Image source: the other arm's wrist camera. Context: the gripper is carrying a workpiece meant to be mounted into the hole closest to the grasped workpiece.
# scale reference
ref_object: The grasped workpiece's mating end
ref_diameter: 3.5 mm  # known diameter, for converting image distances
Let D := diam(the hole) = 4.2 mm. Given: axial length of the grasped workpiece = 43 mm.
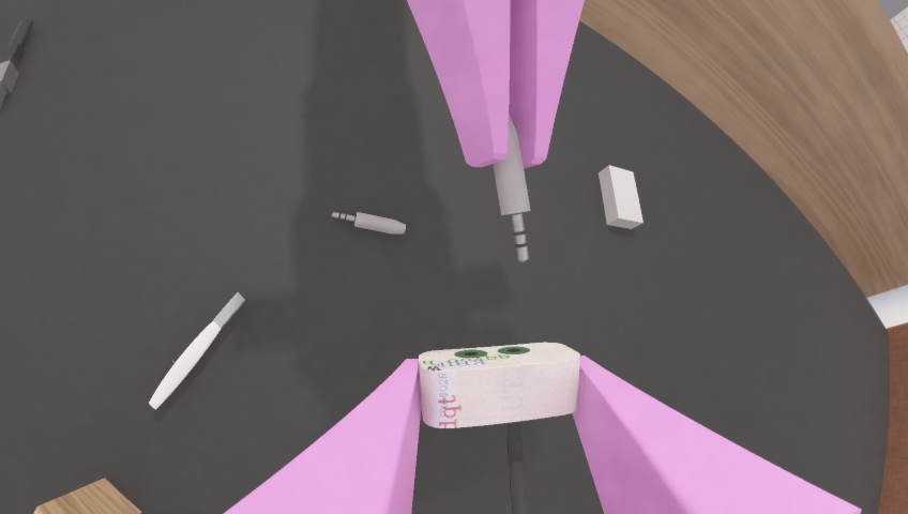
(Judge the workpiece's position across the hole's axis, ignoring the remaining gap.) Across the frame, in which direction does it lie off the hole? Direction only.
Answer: right
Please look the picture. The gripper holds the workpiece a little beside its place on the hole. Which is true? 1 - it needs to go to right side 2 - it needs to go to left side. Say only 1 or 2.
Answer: 2
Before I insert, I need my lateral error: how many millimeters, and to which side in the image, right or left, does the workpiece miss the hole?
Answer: 3.3 mm, right
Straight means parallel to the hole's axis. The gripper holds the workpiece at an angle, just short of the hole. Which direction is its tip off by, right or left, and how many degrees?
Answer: Right, 7 degrees
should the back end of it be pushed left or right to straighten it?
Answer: right
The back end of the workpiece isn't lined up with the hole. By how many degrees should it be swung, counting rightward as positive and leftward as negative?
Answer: +7°
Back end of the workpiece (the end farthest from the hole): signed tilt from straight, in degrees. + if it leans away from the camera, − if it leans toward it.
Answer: -7°
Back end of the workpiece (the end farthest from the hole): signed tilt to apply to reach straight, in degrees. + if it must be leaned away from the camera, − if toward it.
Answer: 7°
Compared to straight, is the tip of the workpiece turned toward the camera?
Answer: No
